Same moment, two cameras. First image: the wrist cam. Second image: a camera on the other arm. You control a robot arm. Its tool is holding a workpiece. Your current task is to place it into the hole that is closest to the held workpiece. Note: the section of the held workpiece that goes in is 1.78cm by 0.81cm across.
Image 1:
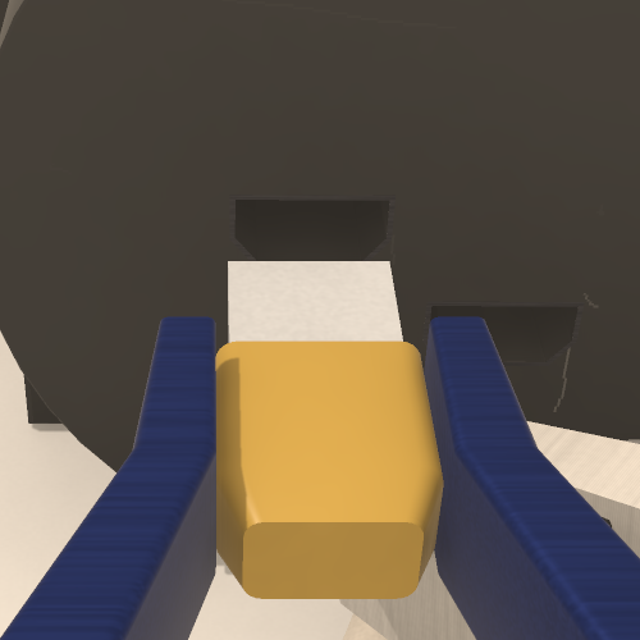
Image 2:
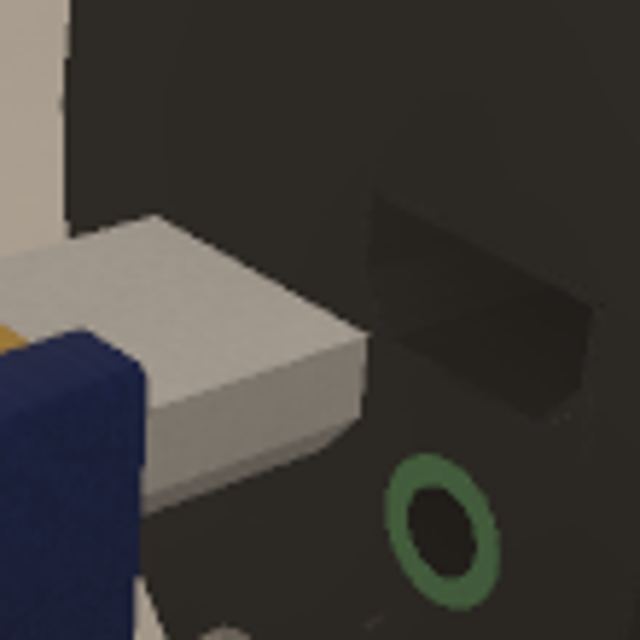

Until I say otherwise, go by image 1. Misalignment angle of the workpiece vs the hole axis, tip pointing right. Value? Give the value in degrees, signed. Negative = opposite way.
0

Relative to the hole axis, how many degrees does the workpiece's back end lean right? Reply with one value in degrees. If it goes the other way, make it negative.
0

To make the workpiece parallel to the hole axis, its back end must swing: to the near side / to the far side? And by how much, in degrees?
0 degrees

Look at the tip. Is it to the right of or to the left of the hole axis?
Left

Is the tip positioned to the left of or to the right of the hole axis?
Left

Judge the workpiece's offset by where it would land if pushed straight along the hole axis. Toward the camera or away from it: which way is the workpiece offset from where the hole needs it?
Toward
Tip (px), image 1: (307,290)
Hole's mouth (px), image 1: (310,231)
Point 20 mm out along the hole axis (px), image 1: (319,326)
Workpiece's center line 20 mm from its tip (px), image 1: (317,401)
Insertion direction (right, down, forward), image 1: [0.01, -0.64, 0.77]
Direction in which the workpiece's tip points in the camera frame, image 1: [0.00, -0.64, 0.77]
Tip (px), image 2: (255,338)
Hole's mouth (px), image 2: (470,314)
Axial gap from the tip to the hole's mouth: 0.0160 m
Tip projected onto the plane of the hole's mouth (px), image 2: (459,274)
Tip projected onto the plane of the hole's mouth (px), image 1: (301,216)

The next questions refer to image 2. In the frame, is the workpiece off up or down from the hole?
up

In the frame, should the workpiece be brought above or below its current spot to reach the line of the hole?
Below
